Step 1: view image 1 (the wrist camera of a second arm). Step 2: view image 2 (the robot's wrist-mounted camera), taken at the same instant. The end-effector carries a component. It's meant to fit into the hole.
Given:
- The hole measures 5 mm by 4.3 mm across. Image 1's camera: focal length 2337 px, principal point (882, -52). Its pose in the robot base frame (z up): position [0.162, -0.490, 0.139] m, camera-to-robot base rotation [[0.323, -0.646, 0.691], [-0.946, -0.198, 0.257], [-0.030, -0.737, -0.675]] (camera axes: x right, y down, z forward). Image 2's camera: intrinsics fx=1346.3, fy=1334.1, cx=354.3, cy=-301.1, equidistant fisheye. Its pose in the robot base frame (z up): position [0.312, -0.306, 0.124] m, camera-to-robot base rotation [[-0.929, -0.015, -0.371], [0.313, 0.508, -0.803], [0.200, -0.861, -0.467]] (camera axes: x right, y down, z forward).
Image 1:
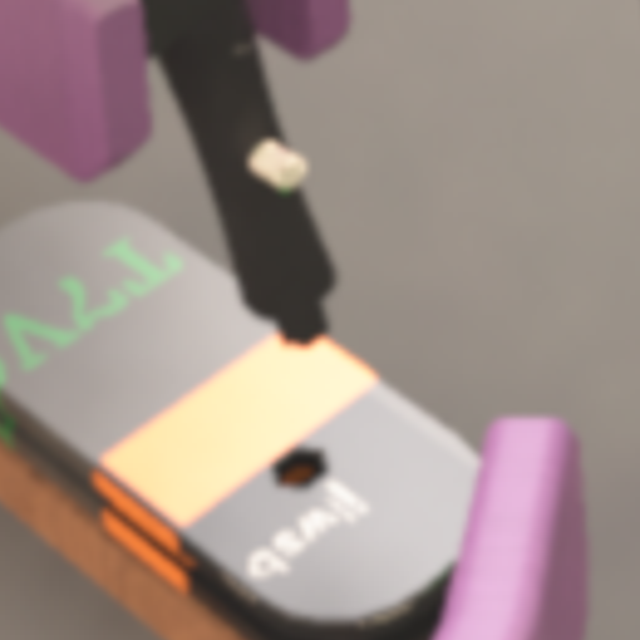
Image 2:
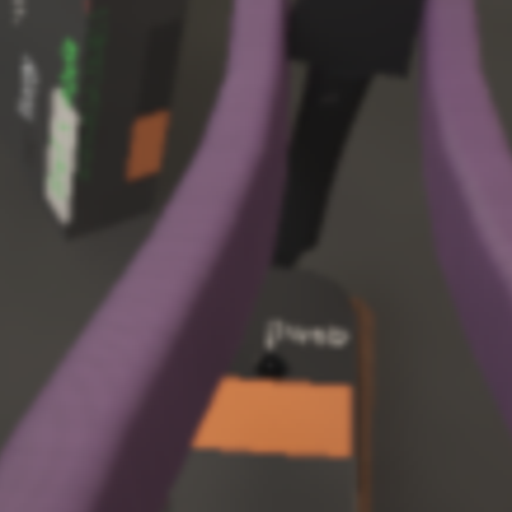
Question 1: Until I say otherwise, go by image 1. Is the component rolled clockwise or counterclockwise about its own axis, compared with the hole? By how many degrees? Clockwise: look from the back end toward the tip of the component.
Can't tell exactly from this view: probably between 23° clockwise and 6° counterclockwise. I'd look again from closer, or from another side.

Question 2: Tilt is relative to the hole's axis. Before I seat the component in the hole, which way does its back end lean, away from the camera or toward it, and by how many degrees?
Toward the camera, by 4 degrees.

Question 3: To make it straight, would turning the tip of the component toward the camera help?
Yes

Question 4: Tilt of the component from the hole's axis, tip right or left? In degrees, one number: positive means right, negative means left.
7

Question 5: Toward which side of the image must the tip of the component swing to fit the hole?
Left

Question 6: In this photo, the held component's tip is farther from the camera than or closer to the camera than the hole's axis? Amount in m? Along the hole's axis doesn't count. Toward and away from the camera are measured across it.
Closer, 0.003 m

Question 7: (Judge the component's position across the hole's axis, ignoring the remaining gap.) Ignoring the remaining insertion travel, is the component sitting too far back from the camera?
No.
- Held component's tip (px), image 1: (304, 329)
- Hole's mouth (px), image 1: (300, 467)
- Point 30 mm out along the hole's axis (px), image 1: (262, 221)
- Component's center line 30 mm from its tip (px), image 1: (217, 77)
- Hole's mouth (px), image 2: (272, 366)
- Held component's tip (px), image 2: (282, 256)
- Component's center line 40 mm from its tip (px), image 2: (349, 40)
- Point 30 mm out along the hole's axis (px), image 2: (280, 235)
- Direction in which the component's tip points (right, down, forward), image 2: [-0.21, 0.85, 0.47]
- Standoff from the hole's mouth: 0.020 m
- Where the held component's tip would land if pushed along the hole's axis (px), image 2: (276, 343)
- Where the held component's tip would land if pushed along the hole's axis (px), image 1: (327, 492)

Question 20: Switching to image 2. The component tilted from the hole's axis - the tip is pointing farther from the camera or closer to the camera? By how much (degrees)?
Farther, 1°
